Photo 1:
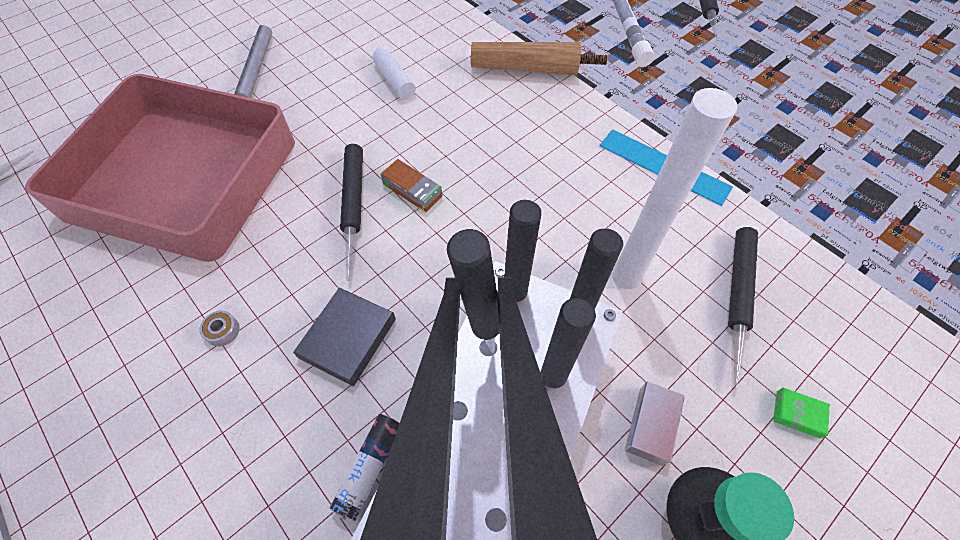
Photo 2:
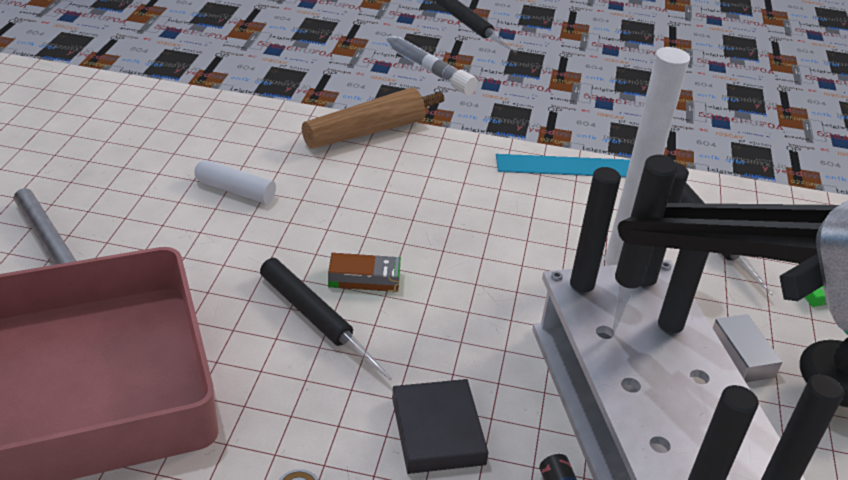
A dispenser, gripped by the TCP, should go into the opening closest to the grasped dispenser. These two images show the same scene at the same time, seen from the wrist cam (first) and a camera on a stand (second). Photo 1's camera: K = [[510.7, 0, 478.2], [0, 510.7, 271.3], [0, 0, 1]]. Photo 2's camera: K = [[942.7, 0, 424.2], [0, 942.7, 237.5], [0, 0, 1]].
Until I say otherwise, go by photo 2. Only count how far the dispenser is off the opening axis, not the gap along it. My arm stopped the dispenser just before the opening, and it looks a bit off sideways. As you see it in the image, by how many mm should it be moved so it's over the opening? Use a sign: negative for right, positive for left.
+4 mm

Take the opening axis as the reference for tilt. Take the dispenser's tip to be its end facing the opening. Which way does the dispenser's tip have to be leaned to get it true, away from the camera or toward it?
Toward

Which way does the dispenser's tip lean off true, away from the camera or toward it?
Away

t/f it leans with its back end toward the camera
true
